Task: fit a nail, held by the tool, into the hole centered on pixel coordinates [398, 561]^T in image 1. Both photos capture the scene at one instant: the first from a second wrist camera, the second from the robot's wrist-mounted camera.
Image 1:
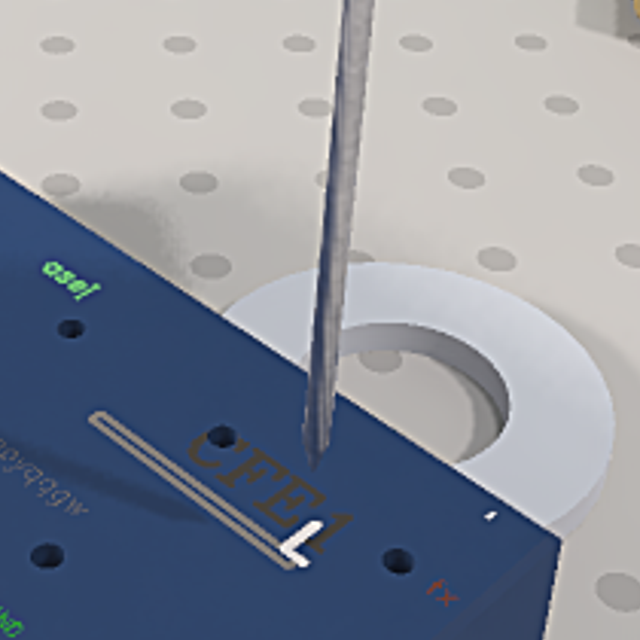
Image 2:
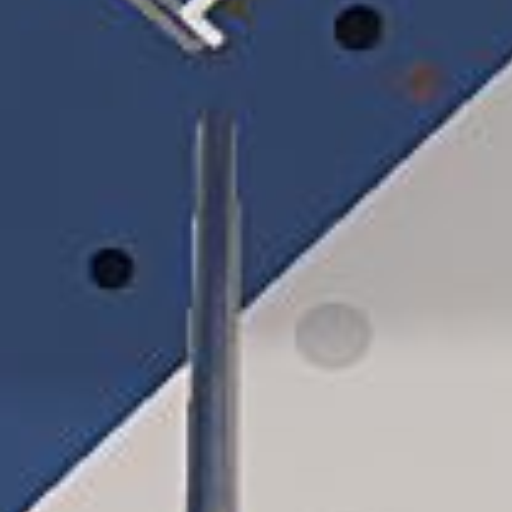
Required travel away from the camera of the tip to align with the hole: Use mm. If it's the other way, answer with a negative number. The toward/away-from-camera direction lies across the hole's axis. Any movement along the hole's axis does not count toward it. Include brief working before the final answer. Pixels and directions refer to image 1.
Image 1: tip at (313, 470), hole at (398, 561)
Image 2: tip at (216, 106), hole at (359, 29)
Let g be the gap along the axis, d the offset away from image 1's camera, and s the offset to the right in image 1
s ≈ -6.5 mm
In image 1 it looks 4.9 mm out along the axis: 0.7 g + 0.71 d + 0.03 s = 4.9
In image 2 it looks 2.6 mm out along the axis: 0.4 g - 0.89 d + 0.22 s = 2.6
Solving: g = 8.2 mm, d = -0.9 mm
Answer: 0.9

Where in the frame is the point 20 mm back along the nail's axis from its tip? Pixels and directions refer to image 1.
(336, 227)

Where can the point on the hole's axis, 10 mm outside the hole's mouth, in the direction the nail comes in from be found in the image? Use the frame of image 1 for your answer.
(412, 452)

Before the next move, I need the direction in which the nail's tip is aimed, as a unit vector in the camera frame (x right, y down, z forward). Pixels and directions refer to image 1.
[-0.07, 0.88, 0.48]

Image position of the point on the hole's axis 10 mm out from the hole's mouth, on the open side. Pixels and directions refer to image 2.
(367, 122)

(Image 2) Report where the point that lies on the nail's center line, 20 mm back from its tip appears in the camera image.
(213, 331)

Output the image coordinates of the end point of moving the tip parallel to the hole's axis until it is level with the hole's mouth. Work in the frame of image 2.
(217, 31)

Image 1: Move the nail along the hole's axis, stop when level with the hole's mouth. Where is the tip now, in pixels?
(304, 558)
